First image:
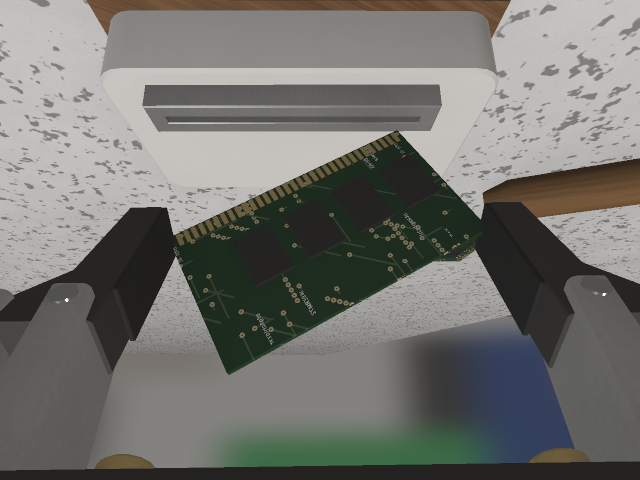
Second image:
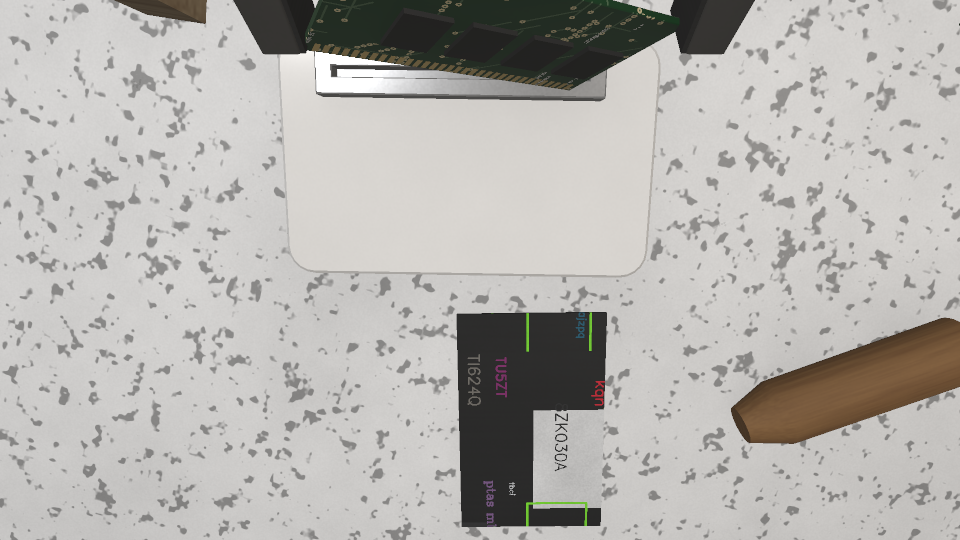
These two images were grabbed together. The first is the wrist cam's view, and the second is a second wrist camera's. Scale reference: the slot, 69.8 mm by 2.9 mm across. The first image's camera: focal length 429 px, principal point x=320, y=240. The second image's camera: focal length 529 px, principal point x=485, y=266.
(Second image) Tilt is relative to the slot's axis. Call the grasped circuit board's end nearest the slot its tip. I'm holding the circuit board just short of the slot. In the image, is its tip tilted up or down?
Down

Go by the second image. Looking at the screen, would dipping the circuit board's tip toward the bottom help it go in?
No

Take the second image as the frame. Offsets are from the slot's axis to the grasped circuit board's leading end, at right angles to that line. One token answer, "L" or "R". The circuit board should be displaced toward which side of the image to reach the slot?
R

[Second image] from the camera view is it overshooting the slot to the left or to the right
to the left

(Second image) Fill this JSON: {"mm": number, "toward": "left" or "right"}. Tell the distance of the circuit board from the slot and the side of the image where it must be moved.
{"mm": 1.1, "toward": "right"}

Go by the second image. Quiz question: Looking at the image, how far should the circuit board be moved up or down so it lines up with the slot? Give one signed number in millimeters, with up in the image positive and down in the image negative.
+2.2 mm

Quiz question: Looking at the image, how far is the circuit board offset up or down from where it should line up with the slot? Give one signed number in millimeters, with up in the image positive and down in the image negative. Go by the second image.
-2.2 mm

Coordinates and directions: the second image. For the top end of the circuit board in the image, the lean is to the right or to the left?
right

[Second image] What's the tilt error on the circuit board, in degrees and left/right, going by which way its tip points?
29° left
